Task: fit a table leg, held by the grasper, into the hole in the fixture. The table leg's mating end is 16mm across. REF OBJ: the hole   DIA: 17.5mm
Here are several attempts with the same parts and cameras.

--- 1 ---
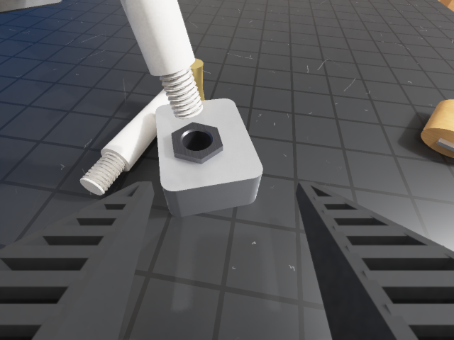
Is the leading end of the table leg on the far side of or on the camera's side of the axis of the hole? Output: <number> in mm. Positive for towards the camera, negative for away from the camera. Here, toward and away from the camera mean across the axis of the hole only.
1
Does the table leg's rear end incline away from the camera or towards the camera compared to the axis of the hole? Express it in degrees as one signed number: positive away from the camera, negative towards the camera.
10
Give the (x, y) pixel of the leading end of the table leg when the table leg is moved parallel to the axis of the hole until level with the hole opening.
[192, 141]

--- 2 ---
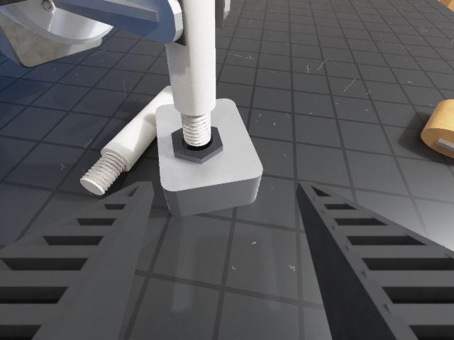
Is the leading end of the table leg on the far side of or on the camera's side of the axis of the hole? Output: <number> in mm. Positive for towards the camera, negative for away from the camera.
2
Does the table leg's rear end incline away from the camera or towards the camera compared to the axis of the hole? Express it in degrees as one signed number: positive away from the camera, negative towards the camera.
0
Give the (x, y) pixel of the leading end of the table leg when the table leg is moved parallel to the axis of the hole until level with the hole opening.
[197, 141]

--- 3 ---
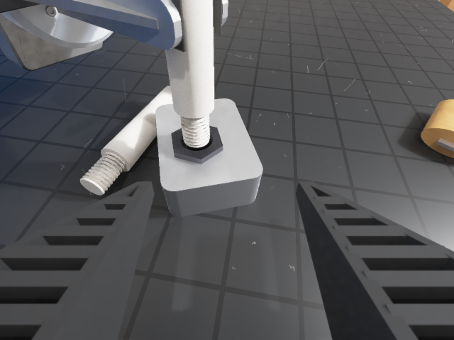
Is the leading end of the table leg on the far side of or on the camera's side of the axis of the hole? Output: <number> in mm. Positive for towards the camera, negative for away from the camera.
0
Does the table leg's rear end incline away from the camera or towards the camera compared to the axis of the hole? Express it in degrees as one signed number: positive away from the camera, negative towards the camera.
0
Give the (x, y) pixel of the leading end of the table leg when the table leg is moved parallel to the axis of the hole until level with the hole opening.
[196, 139]

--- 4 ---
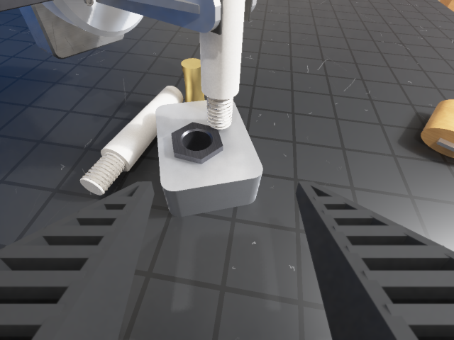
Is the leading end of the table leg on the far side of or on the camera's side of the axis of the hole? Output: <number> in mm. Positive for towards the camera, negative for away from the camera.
-16
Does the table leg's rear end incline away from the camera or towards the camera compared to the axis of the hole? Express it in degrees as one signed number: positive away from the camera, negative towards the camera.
0
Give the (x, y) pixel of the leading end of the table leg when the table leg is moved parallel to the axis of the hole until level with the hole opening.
[219, 122]

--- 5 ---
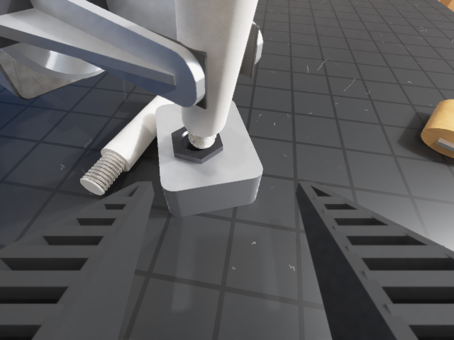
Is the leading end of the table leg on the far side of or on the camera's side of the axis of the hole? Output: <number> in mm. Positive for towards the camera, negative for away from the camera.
3
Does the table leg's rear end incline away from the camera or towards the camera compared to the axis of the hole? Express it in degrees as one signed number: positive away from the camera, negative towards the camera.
-25
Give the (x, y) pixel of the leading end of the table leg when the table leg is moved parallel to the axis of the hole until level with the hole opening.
[202, 143]

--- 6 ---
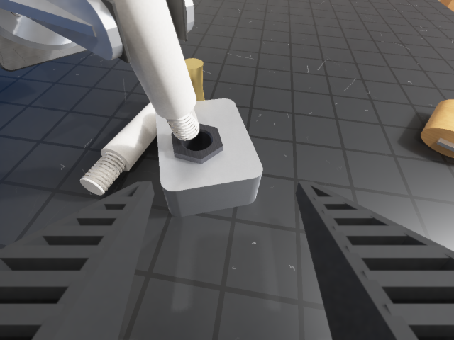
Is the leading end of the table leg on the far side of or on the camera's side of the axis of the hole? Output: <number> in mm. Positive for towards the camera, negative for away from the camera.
-3
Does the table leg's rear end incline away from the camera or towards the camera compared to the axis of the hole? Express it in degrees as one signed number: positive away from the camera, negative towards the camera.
-13
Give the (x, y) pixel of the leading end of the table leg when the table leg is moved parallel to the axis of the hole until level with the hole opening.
[187, 137]

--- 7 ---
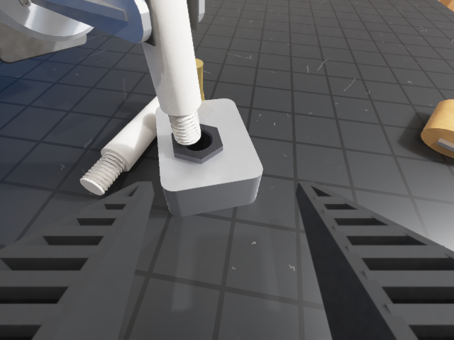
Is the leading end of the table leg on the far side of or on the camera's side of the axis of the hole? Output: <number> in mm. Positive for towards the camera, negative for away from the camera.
-1
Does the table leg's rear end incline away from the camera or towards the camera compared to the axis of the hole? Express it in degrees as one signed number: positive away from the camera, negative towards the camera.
-1
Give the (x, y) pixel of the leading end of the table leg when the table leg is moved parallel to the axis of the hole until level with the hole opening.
[188, 138]

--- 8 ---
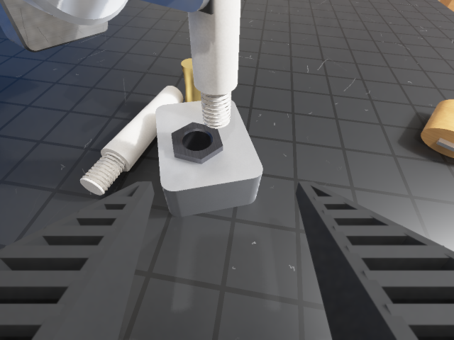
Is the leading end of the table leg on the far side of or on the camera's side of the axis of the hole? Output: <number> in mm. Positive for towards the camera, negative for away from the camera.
-3
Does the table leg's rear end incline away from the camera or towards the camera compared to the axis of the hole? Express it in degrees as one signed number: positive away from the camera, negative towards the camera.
-2
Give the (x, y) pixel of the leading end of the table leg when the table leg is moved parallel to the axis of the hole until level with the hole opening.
[216, 135]
